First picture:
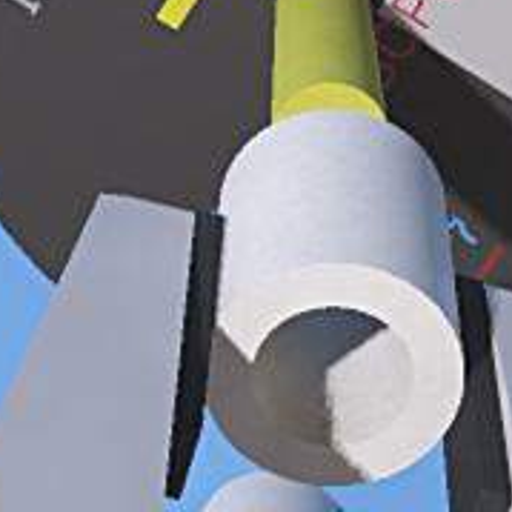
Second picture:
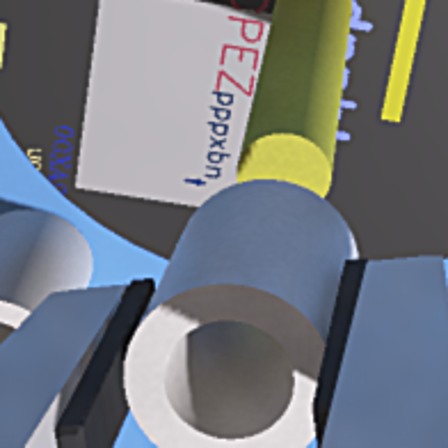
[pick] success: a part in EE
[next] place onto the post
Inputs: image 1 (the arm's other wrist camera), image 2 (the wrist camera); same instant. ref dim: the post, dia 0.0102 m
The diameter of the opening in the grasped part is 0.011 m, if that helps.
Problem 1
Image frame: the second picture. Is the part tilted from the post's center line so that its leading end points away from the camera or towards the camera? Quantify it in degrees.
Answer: away, 8°
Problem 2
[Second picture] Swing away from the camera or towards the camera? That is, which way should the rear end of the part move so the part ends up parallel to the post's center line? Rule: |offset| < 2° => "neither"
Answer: away
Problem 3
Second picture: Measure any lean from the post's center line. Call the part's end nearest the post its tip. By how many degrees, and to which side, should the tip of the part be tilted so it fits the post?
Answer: 4° to the left
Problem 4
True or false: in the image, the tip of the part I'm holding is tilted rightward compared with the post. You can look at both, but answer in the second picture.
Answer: True
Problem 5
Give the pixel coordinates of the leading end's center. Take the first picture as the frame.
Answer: [332, 208]
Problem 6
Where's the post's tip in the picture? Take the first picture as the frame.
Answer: [329, 139]
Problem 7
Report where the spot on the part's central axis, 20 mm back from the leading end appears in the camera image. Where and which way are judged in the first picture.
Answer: [332, 360]
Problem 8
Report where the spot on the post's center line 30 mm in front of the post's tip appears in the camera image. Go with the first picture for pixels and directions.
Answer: [337, 282]
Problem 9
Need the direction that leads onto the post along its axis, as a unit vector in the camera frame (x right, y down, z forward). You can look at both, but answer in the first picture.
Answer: [-0.02, -0.17, 0.98]
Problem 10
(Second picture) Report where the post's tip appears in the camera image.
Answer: [283, 175]
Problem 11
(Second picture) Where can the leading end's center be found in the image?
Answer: [268, 261]
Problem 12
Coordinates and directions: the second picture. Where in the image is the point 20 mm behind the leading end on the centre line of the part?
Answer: [233, 368]
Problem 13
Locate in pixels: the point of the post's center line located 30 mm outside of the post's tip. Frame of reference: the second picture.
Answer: [251, 354]
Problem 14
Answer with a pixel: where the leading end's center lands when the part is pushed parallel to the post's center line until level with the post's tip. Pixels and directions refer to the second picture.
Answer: [284, 174]
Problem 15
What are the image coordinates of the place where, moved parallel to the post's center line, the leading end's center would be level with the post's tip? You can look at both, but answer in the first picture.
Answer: [329, 139]
